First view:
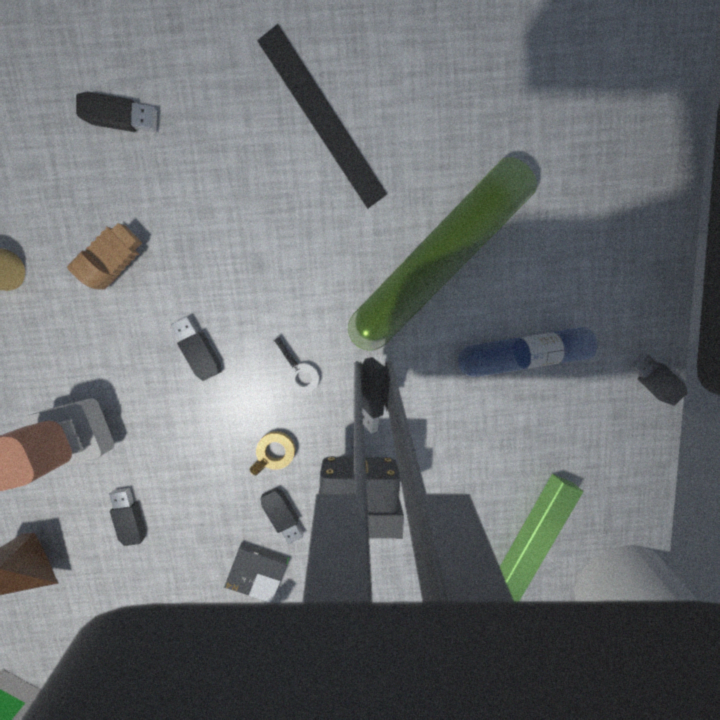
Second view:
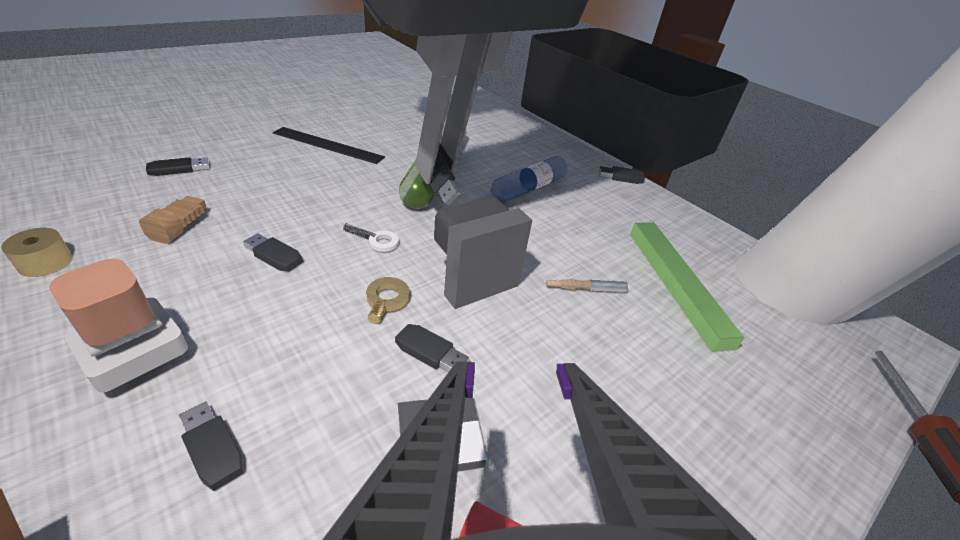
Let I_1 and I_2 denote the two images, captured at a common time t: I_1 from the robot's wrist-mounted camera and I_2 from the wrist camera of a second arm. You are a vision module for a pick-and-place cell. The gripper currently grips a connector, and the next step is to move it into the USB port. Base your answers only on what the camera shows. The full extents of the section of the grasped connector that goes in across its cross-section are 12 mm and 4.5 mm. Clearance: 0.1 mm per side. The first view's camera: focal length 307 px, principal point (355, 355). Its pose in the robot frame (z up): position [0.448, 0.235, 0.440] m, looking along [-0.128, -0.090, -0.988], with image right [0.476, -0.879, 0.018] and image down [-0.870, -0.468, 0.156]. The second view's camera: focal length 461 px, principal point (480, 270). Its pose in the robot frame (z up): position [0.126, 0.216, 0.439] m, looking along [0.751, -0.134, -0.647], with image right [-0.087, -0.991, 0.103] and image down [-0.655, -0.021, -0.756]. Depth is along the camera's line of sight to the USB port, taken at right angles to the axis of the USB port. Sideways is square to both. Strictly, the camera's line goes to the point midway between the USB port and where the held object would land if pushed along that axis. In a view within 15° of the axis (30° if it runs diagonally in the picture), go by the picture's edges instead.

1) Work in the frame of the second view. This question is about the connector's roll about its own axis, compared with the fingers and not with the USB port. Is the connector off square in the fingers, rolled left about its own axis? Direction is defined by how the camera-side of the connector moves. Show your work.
Across its tip, its midline runs from (447, 204) to (458, 193)
Square in the fingers, that would run from (450, 204) to (454, 193)
So it's rolled about 29° right
Final answer: no
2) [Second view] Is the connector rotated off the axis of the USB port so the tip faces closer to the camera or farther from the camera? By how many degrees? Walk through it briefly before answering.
Tip at (452, 198)
20 mm back along its center line: (440, 177)
If it were straight, that would be at (438, 184)
The difference has a component of 5.0 px closer to the camera
At about 1.1 px/mm, that's 5.0 / 1.1 = 4.5 mm
Its back end leans asin(4.5 / 20) = 13° that way, so its tip points farther from the camera
Final answer: farther, 13°
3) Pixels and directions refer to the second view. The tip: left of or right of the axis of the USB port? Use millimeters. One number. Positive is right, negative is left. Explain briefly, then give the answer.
Tip at (452, 198), USB port at (467, 219)
Gap along the axis ≈ 24.9 mm
Pushed straight in, it lands at (471, 218)
Its miss has a component of 3.8 px right
Scale that way ≈ 1.56 px/mm
Offset = 3.8 / 1.56 = 2.4 mm
Final answer: 2.4
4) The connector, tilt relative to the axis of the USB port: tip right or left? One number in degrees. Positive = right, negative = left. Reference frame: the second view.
-13
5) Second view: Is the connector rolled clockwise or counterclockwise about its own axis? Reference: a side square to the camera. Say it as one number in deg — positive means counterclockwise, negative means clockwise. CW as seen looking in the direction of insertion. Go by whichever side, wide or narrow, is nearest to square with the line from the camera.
-30
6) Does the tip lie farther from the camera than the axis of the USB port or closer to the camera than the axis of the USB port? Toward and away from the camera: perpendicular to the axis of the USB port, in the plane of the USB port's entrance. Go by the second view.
farther
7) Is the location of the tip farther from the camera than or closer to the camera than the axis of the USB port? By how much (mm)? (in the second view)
farther, 1.8 mm
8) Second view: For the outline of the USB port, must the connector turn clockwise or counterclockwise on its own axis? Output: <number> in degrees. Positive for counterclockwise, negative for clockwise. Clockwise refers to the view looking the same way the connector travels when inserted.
-30
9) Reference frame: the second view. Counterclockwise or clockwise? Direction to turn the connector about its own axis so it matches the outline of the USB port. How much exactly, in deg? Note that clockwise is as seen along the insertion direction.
clockwise, 30°
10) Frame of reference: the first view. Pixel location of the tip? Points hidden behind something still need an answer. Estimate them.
(368, 426)
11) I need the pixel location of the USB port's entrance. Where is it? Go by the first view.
(362, 466)
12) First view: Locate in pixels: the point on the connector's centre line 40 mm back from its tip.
(374, 365)
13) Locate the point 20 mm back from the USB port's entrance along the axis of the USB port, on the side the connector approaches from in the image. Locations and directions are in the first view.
(363, 434)
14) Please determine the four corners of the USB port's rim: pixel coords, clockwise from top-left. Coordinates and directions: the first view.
(357, 461), (365, 461), (366, 471), (358, 471)
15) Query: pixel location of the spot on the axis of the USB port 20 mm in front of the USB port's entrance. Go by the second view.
(452, 203)
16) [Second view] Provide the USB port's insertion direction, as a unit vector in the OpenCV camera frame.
[0.53, 0.59, -0.61]
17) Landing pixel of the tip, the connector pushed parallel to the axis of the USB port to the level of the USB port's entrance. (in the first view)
(367, 466)
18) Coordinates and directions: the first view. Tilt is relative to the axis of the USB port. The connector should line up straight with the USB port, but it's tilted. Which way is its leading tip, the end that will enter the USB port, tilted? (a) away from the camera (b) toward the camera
a
